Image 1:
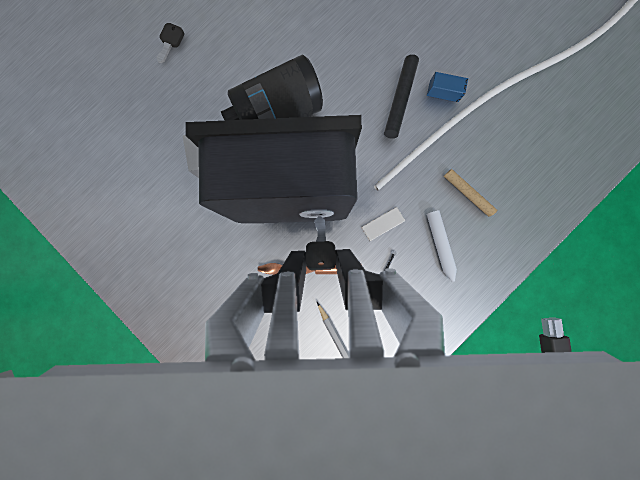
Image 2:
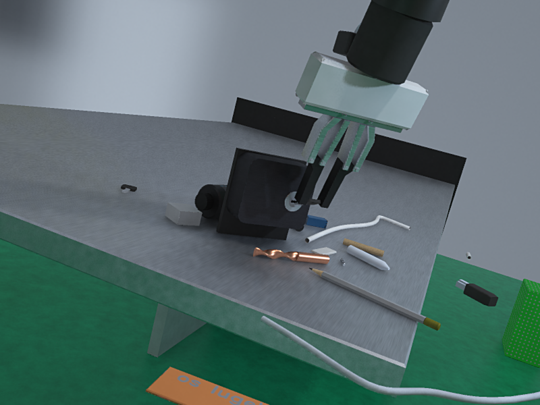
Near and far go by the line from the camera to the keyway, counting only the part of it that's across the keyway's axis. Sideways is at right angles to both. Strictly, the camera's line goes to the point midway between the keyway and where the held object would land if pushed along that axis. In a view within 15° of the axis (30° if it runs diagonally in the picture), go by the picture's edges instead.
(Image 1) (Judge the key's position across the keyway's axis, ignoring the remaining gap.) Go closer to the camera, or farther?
Closer.
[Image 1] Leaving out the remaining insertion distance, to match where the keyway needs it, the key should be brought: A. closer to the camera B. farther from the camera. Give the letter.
A
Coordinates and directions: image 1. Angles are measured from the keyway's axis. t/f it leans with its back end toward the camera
true
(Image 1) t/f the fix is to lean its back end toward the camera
false
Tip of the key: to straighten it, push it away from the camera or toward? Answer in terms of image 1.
Toward
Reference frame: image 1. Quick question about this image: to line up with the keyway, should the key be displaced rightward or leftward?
It should be displaced leftward.
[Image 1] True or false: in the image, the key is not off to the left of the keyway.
True
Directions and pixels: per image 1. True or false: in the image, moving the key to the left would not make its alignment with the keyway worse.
True
